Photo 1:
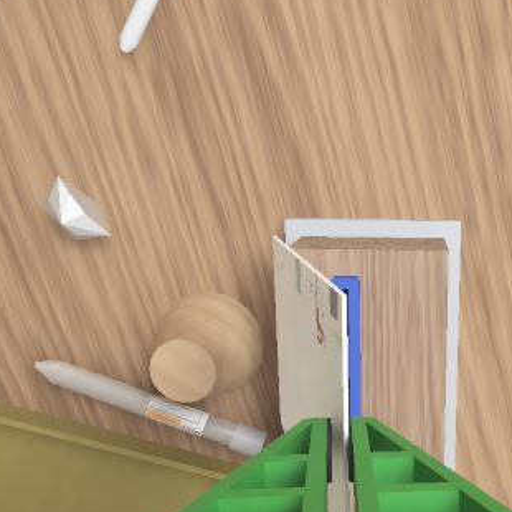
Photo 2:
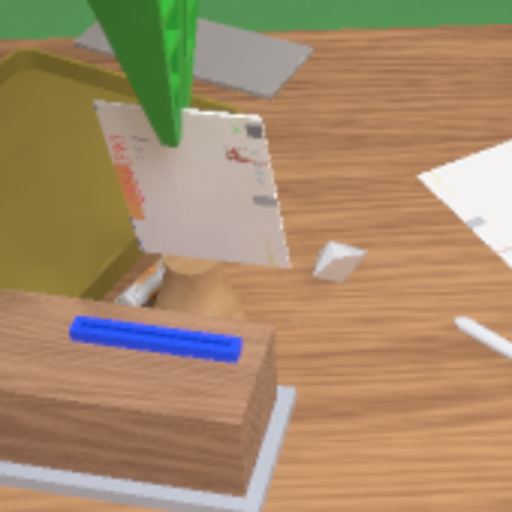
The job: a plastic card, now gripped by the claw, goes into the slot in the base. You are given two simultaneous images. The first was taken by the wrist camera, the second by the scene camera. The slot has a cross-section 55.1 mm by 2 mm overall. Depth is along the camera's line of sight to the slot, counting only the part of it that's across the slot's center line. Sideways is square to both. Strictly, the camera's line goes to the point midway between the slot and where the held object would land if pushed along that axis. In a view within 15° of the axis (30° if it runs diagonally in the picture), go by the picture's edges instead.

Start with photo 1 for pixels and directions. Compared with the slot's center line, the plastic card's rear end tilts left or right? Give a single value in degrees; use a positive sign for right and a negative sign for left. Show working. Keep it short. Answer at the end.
Tip at (278, 333)
50 mm back along its center line: (310, 384)
If it were straight, that would be at (241, 383)
The difference has a component of 62.8 px right
At about 4.56 px/mm, that's 62.8 / 4.56 = 13.8 mm
Its rear end leans asin(13.8 / 50) = 16° that way, so its tip points left
Answer: 16
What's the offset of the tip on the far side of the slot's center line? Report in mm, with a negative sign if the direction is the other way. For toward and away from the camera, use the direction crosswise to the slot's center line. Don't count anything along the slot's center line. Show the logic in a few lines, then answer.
Photo 1: tip at (278, 333), slot at (346, 375)
Photo 2: tip at (215, 259), slot at (155, 334)
Let g be the gap along the axis, d the offset away from photo 1's camera, and s the offset to the right in photo 1
s ≈ -23.5 mm
In photo 1 it looks -6.0 mm out along the axis: 0.28 g + 0.95 d + 0.16 s = -6.0
In photo 2 it looks 23.7 mm out along the axis: 0.74 g + 0.49 d - 0.47 s = 23.7
Solving: g = 23.2 mm, d = -9.2 mm
Answer: -9.2
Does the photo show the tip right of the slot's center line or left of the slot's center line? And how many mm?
23.5 mm left
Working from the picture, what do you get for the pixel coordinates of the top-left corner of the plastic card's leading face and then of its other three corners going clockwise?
(272, 241), (275, 241), (283, 418), (280, 419)
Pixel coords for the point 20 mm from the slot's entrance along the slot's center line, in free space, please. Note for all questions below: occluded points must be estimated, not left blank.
(341, 393)
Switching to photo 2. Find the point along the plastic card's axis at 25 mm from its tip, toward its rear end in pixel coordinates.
(205, 219)
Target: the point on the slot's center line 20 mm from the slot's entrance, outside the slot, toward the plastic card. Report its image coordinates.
(151, 291)
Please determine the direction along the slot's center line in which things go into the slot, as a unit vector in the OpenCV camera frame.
[0.01, 0.81, 0.58]
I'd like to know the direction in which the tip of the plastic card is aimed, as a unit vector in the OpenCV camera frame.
[0.09, 0.61, 0.79]
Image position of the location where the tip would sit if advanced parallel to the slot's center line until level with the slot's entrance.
(218, 309)
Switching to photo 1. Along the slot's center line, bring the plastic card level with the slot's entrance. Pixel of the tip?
(290, 316)
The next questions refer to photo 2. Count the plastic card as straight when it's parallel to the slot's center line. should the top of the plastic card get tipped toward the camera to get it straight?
no
